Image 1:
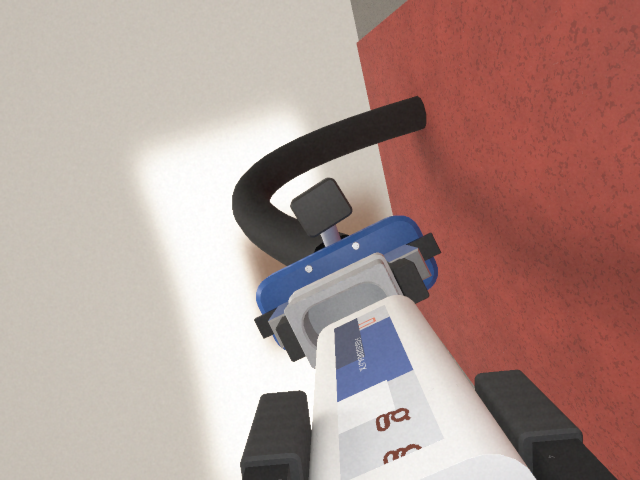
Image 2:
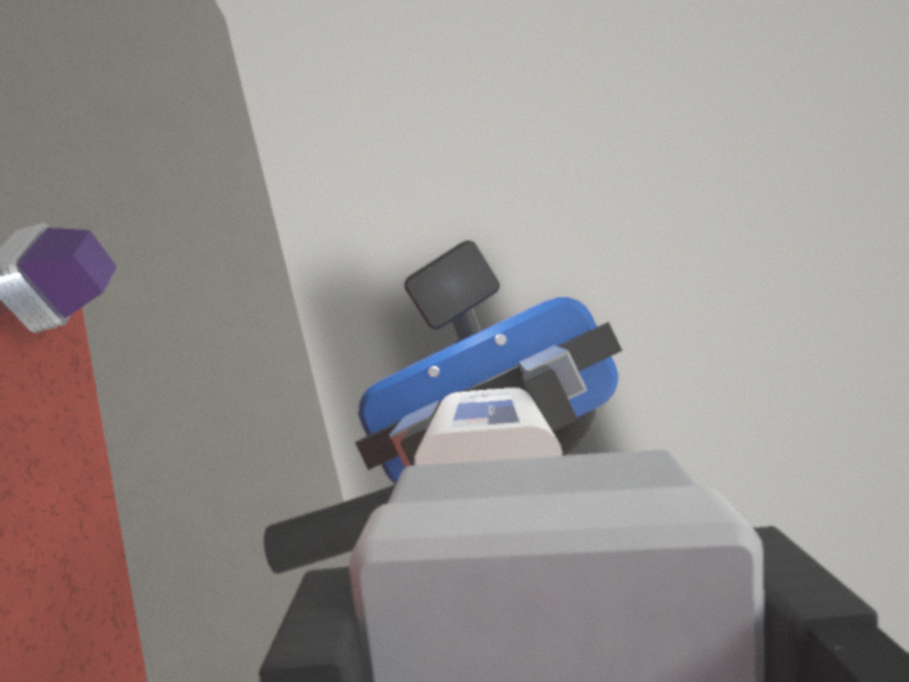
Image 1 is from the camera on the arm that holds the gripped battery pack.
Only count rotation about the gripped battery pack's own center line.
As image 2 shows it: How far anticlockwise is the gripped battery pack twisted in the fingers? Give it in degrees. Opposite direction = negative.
-20.6
